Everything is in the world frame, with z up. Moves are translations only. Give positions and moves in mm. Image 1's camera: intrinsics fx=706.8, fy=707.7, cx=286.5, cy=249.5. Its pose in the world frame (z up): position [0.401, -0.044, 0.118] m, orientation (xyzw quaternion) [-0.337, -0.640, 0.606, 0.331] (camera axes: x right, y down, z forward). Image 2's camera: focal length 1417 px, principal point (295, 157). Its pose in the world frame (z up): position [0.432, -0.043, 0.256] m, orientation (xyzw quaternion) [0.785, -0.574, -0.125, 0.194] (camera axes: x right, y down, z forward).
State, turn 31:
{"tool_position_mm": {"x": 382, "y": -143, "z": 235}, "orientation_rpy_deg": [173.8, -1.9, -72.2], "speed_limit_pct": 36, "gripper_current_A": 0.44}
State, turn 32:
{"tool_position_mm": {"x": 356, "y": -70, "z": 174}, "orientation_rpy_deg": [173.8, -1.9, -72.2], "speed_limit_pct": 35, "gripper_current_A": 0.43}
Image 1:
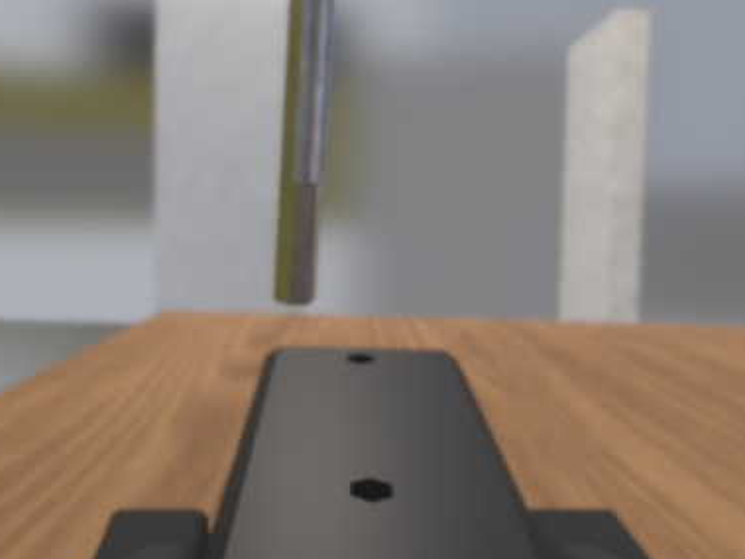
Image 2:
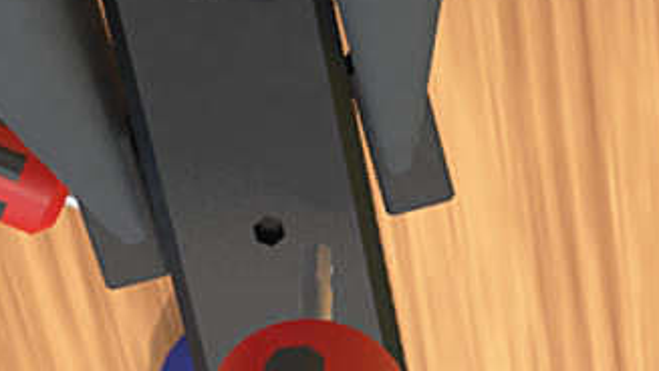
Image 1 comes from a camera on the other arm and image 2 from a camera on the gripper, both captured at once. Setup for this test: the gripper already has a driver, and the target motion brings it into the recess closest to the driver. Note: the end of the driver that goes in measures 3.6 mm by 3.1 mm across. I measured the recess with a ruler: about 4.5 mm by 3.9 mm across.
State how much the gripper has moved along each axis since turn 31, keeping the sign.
{"x": -26, "y": 73, "z": -61}

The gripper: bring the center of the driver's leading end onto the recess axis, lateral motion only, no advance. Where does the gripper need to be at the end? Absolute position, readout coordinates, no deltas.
{"x": 350, "y": -65, "z": 174}

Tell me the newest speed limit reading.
35%

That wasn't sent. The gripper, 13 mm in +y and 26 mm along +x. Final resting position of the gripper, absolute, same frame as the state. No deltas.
{"x": 382, "y": -57, "z": 174}
